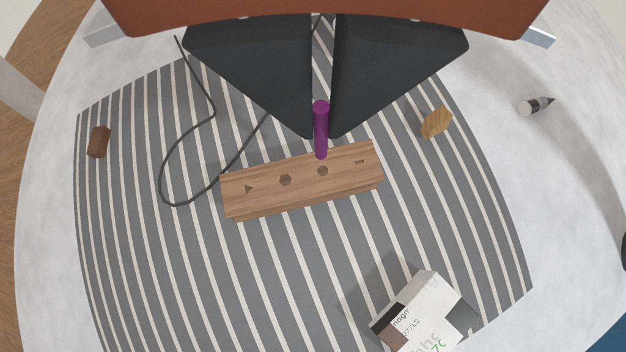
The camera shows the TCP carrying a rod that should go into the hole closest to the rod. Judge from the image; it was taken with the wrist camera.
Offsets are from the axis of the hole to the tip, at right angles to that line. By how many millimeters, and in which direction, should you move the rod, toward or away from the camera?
2.7 mm toward the camera
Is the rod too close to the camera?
No.
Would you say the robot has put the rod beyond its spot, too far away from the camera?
Yes
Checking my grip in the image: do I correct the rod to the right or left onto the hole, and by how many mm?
Right, 2.1 mm
